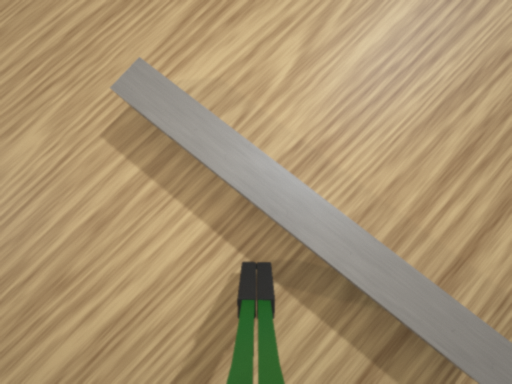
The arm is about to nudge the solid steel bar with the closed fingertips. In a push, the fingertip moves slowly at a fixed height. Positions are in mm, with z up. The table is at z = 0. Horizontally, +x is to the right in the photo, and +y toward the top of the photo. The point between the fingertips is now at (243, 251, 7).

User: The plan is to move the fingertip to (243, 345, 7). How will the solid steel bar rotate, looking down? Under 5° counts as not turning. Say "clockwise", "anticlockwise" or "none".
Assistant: clockwise

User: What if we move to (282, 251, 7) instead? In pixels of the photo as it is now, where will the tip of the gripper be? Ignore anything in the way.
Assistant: (318, 270)
